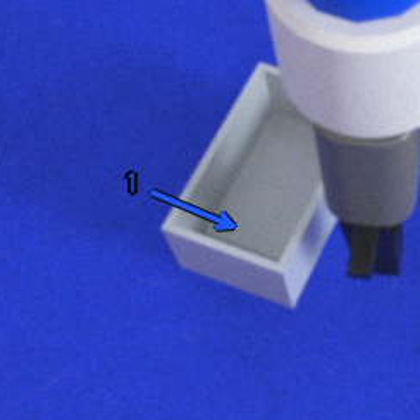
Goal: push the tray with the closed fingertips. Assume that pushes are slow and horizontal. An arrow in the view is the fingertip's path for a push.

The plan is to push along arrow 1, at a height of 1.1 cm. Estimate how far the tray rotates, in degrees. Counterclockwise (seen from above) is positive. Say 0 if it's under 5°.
21
